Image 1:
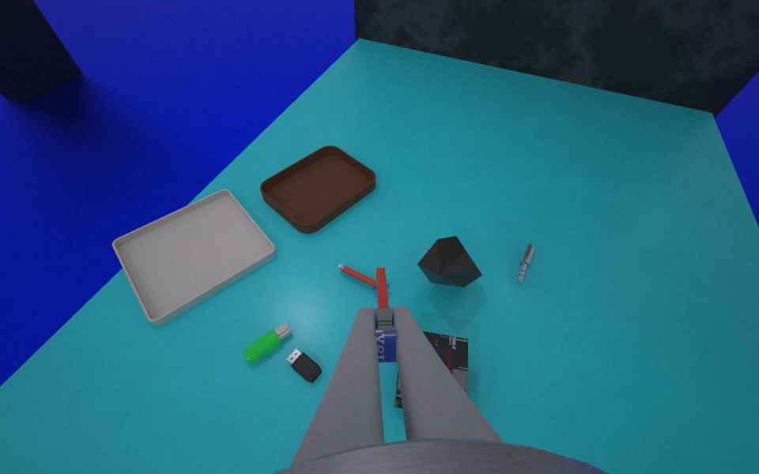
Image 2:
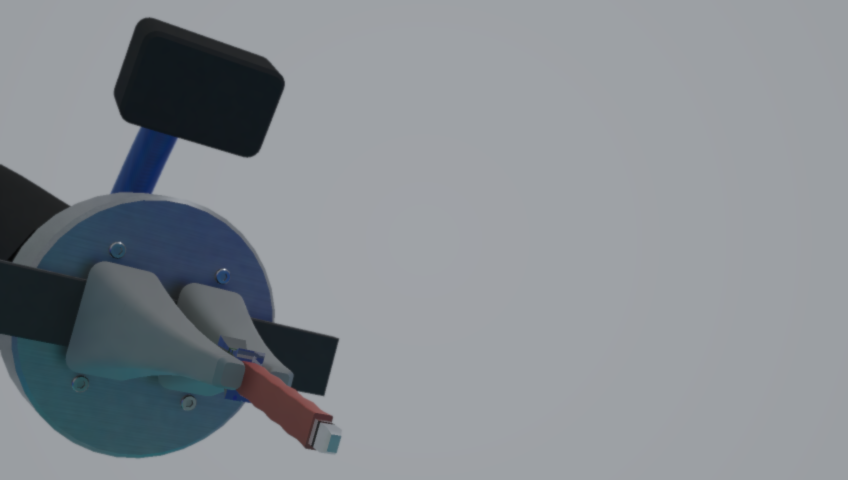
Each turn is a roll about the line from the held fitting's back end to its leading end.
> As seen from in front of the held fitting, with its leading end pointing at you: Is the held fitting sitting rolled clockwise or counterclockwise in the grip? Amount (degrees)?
counterclockwise, 1°
